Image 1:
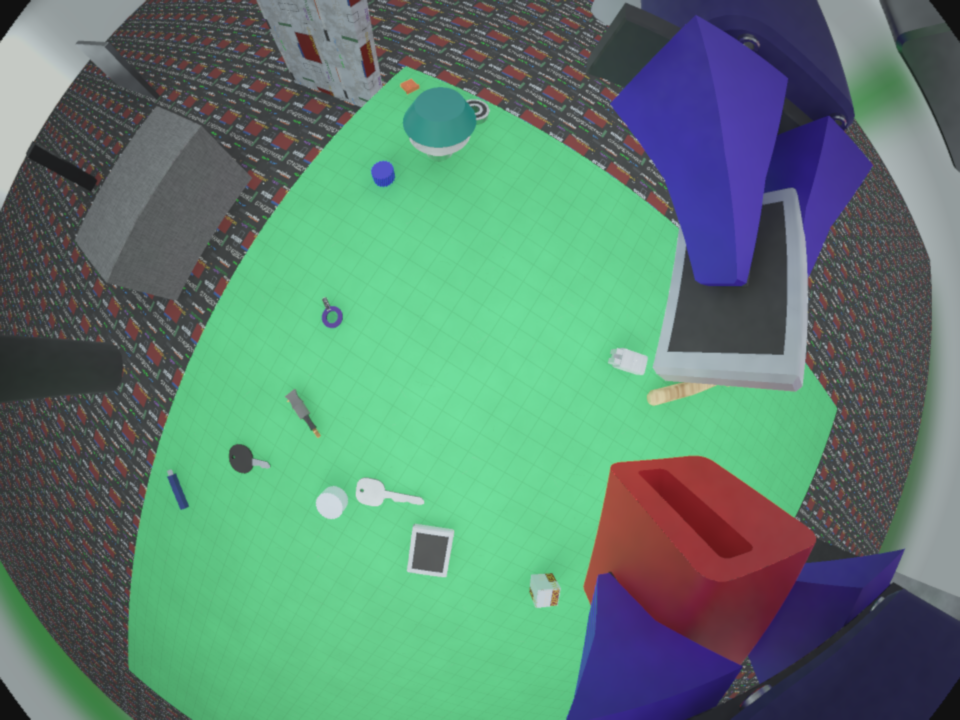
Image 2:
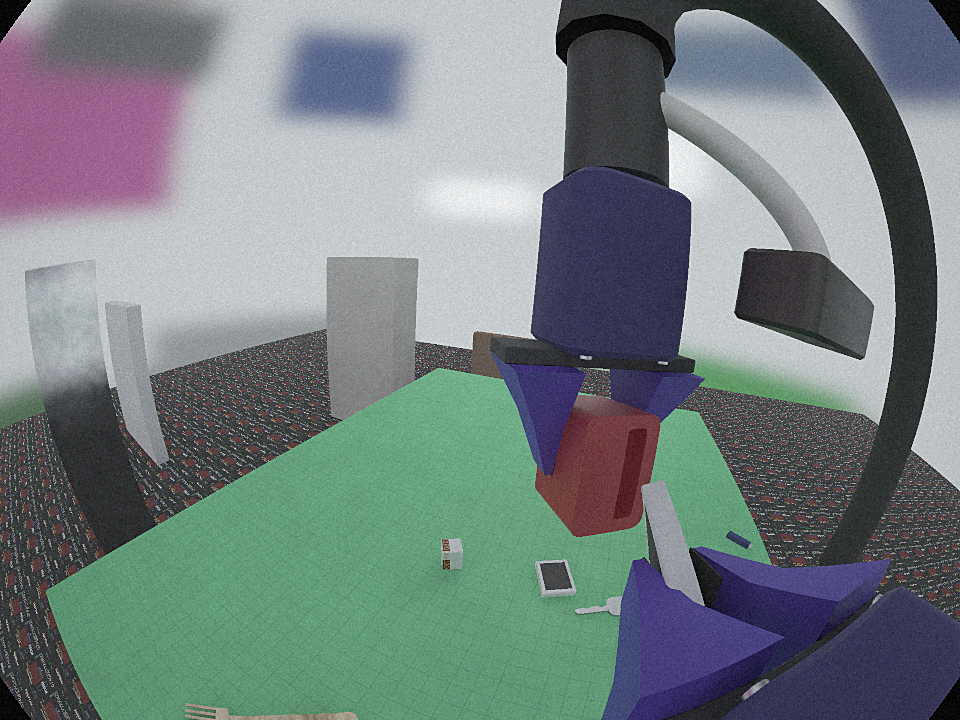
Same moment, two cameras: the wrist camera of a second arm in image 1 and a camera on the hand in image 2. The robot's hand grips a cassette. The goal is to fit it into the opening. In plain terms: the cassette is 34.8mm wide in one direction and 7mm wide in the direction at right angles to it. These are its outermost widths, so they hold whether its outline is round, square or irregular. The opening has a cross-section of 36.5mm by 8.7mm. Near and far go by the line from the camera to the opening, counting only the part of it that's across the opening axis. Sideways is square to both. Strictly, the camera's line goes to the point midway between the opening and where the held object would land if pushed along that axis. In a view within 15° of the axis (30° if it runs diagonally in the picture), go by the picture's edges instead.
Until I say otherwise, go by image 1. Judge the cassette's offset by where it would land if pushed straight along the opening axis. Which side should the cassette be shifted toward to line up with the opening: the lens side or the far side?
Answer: the lens side
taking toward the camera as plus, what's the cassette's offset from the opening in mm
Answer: -8 mm
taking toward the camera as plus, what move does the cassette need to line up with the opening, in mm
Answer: +8 mm
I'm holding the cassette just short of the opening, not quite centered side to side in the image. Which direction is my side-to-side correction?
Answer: Leftward.
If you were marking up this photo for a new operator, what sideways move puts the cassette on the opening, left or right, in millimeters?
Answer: Left, 1 mm
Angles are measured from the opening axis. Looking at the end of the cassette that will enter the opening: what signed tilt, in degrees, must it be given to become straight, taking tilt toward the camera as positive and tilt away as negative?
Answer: -26°
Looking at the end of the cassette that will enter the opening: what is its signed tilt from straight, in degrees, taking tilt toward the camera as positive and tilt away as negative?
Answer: 26°
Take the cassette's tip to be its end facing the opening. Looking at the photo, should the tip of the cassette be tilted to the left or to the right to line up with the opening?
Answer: To the right.
